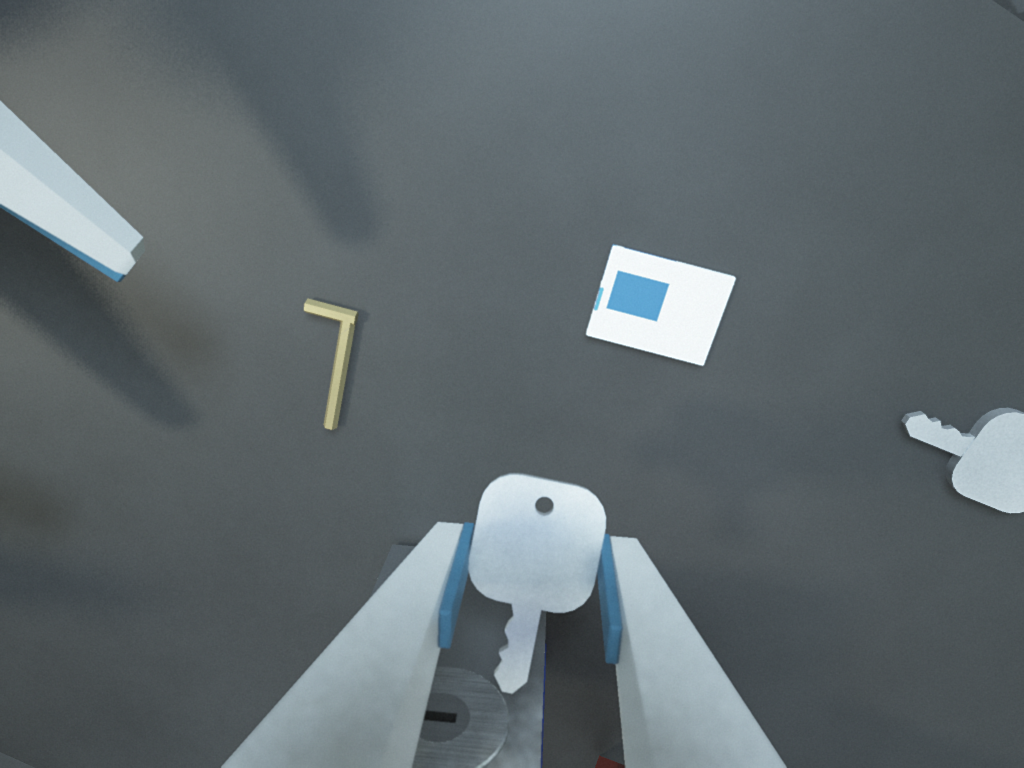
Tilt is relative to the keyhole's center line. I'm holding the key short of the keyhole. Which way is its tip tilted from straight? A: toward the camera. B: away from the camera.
A
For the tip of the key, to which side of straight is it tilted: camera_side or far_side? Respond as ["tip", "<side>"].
["tip", "camera_side"]
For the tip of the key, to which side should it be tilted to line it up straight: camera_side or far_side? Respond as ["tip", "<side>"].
["tip", "far_side"]
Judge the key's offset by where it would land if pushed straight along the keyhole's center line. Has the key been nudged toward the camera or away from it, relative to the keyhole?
Toward it
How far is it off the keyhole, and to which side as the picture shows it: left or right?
14.0 mm to the right
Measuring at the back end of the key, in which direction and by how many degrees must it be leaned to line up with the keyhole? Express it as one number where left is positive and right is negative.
+9°
